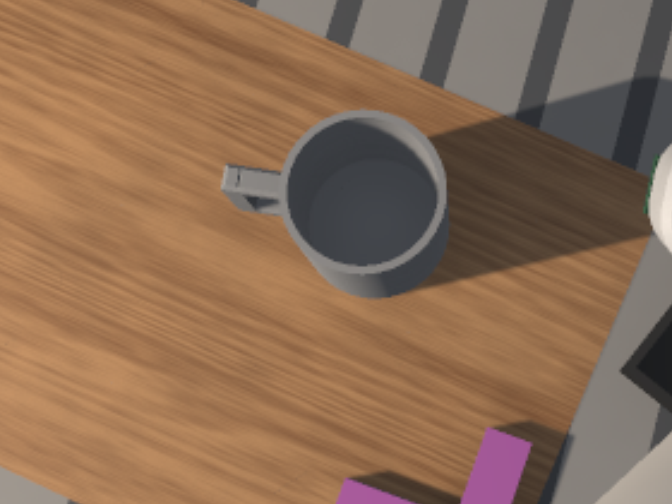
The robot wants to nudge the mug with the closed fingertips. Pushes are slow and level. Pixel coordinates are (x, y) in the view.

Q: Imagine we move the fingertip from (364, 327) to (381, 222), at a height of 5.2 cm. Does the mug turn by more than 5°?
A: Yes.
